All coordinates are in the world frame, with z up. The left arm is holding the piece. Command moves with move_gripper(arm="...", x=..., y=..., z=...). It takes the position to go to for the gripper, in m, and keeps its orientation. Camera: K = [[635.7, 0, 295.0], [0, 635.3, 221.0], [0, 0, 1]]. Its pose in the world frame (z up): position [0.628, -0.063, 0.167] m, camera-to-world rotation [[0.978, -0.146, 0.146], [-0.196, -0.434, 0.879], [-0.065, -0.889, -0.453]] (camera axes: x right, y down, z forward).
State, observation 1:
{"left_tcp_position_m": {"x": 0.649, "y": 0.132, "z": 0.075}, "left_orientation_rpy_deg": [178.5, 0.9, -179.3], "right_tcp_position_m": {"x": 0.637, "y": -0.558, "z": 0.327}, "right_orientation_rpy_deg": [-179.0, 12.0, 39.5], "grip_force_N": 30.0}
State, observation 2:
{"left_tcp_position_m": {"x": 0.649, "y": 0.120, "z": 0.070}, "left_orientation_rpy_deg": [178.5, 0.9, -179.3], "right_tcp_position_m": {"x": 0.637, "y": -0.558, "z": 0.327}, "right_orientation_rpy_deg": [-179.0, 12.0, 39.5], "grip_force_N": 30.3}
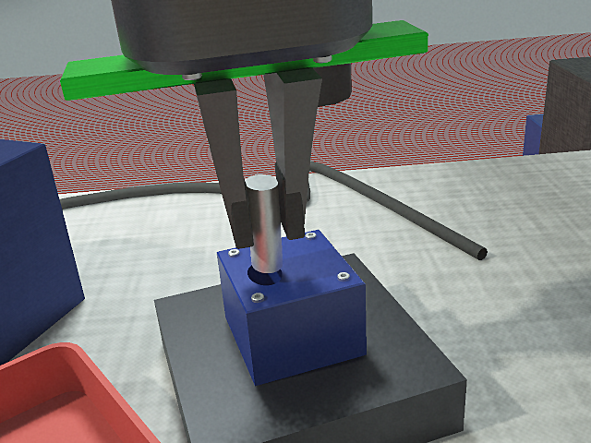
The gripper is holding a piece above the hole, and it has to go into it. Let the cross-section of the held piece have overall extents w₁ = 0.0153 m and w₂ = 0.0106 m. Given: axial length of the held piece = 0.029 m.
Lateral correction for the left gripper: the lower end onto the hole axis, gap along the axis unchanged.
move_gripper(arm="left", x=0.648, y=0.121, z=0.070)
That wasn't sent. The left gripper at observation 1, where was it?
{"x": 0.649, "y": 0.132, "z": 0.075}
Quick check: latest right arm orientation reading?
[-179.0, 12.0, 39.5]
